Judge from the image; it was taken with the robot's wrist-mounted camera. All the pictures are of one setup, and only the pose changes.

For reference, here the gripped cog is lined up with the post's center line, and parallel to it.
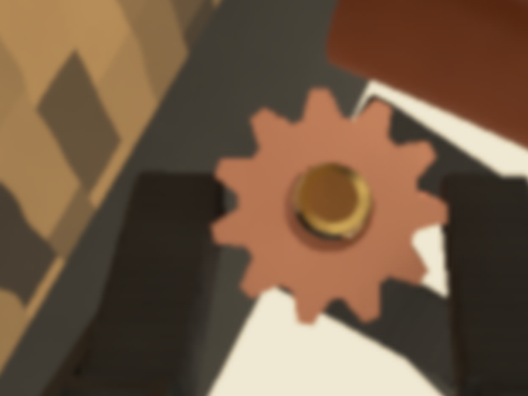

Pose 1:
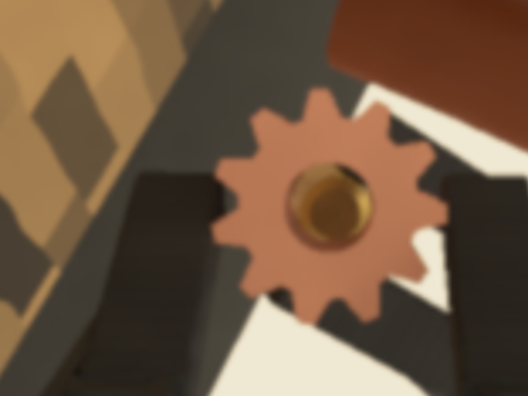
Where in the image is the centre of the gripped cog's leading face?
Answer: (332, 200)
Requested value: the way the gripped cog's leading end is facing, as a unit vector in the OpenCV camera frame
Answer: [0.01, 0.09, 1.00]

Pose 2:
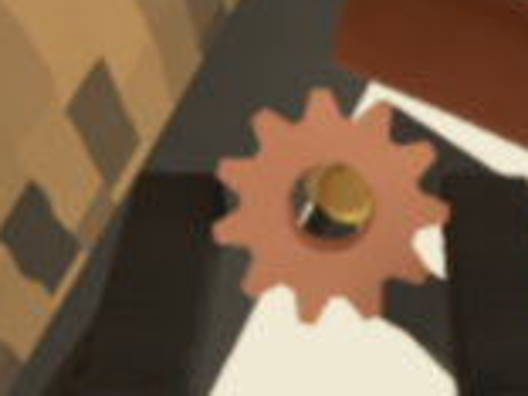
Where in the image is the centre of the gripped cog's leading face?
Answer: (331, 200)
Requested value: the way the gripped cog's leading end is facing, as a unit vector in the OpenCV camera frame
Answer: [-0.01, 0.09, 1.00]

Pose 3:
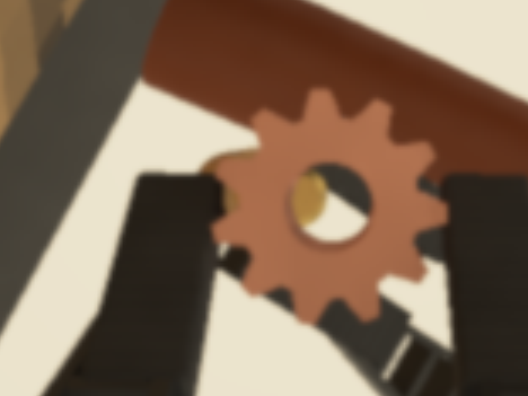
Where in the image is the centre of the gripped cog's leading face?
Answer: (332, 200)
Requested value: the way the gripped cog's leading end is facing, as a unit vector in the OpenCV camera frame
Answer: [0.01, 0.09, 1.00]

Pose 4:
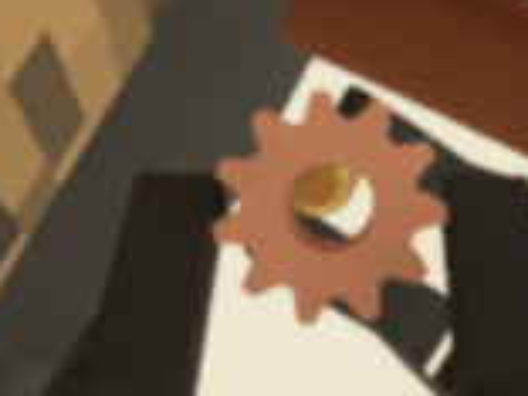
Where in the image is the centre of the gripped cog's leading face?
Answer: (332, 200)
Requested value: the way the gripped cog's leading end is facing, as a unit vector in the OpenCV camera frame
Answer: [0.01, 0.09, 1.00]

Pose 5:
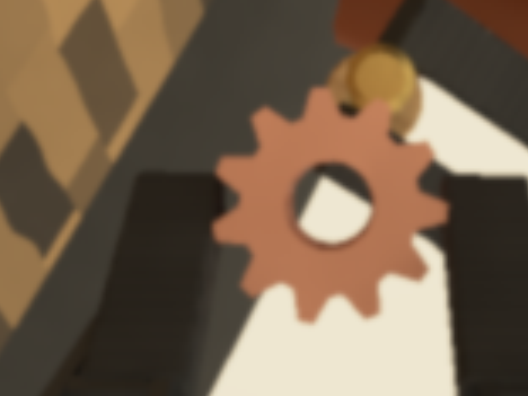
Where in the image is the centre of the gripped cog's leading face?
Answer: (332, 201)
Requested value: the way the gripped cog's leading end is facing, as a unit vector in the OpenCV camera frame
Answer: [0.00, 0.10, 0.99]

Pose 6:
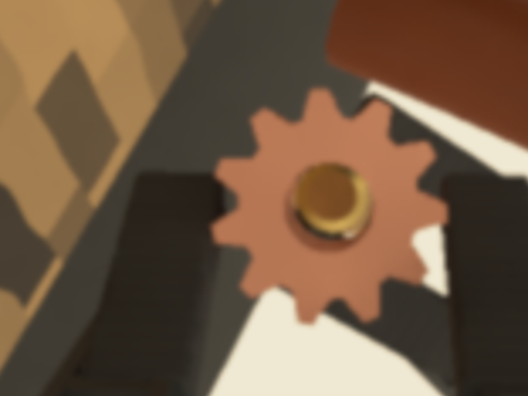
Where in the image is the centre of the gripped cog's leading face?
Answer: (332, 200)
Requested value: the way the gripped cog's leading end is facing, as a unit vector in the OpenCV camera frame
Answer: [0.01, 0.09, 1.00]

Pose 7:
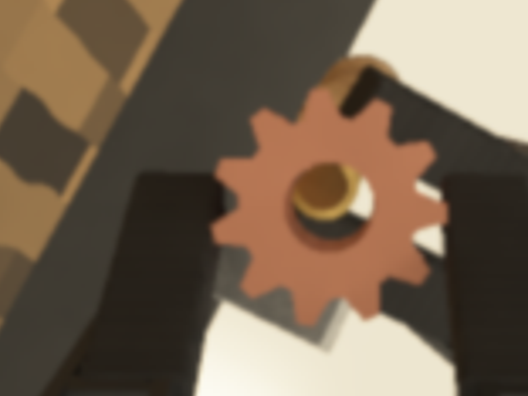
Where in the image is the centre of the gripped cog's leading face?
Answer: (332, 200)
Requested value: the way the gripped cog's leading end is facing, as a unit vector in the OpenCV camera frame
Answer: [0.01, 0.09, 1.00]
